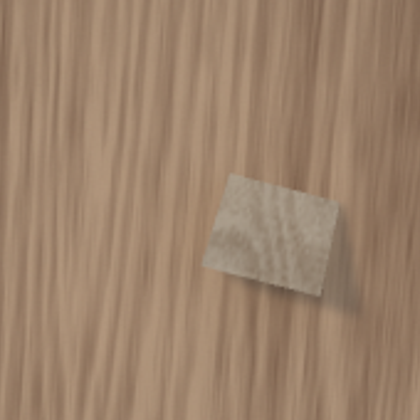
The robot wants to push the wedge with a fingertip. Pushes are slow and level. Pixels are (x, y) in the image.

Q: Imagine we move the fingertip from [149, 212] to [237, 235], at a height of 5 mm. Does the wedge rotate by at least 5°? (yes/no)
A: no
